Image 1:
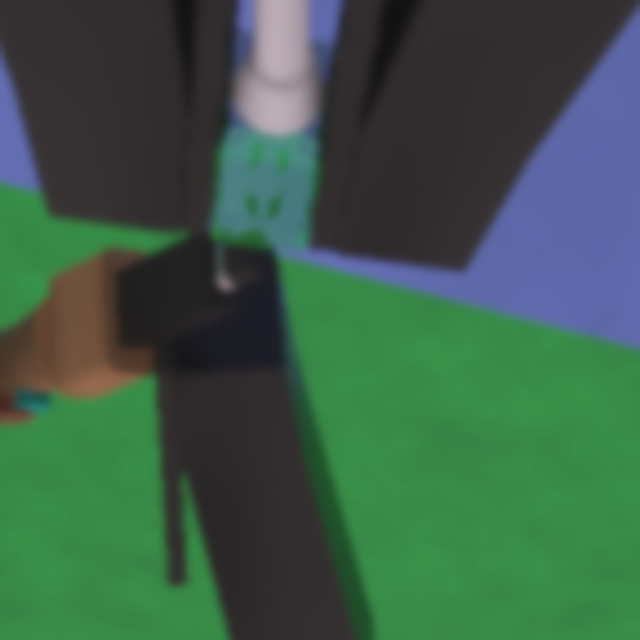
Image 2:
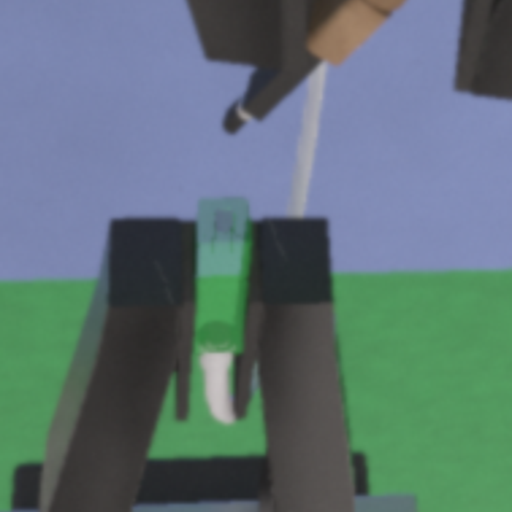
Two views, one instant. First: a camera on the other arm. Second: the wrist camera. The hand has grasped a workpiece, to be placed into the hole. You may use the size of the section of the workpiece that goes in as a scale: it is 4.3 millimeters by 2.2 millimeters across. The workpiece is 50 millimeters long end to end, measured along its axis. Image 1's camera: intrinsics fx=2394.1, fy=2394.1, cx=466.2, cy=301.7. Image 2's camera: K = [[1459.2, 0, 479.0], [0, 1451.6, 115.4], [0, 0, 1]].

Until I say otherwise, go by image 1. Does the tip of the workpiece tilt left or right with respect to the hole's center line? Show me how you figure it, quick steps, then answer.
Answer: Tip at [257, 251]
30 mm back along its center line: [77, 335]
If it were straight, that would be at [246, 331]
The difference has a component of 165.3 px left
At about 10.75 px/mm, that's 165.3 / 10.75 = 15.4 mm
Its rear end leans asin(15.4 / 30) = 31° that way, so its tip points right
Final answer: Right
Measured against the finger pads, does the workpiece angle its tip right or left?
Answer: Right
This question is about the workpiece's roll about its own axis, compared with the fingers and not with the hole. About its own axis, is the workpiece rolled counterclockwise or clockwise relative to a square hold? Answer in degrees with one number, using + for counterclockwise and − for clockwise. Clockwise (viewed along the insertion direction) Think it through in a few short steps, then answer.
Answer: Across its tip, its midline runs from [255, 227] to [259, 276]
Square in the fingers, that would run from [255, 227] to [259, 276]
So it's rolled about 0°
Final answer: 0
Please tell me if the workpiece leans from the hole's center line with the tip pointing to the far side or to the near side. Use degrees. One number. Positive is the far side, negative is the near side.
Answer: 8
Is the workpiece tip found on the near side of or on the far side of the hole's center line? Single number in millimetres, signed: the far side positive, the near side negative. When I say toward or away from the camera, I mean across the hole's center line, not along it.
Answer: -0.1
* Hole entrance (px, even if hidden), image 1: [265, 191]
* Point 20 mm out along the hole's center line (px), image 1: [256, 257]
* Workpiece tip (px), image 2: [230, 122]
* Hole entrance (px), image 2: [224, 219]
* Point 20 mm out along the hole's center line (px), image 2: [231, 108]
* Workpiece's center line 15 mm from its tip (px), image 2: [299, 54]
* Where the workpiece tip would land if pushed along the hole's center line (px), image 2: [224, 220]
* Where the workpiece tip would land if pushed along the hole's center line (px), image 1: [265, 193]
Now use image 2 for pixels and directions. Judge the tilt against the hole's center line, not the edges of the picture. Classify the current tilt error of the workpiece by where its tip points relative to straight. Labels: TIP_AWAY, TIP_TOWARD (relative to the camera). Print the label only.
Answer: TIP_AWAY
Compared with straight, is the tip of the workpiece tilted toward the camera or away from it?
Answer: The tip is tilted 5° away from the camera.
